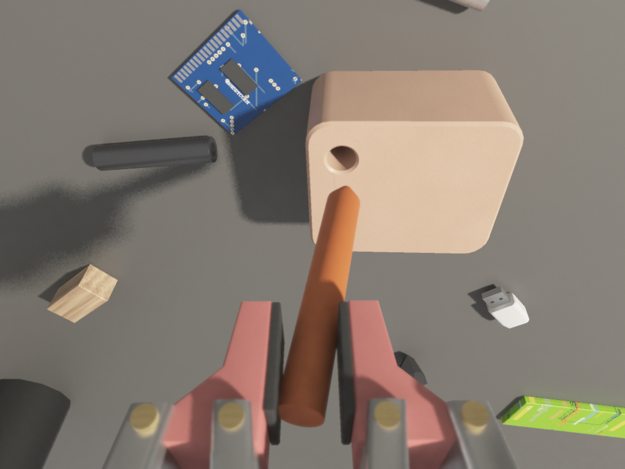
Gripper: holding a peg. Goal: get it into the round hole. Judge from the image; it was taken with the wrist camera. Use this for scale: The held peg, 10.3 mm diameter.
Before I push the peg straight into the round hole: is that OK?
Not yet. Swing the peg's rear end 7 degrees to the right, pivoting on its tip. Shift the peg 1.7 mm to the left and 2.4 mm further from the camera. Then push it straight in.

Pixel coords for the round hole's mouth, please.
[341, 160]

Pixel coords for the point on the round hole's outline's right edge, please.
[356, 160]

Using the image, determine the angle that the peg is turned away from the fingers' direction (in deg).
11 degrees

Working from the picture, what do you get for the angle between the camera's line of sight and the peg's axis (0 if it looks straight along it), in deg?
39 degrees

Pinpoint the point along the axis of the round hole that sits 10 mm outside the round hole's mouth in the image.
[341, 177]

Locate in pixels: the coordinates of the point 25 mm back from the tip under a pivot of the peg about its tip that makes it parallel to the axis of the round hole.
[345, 246]

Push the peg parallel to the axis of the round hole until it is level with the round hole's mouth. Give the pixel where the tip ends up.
[346, 154]
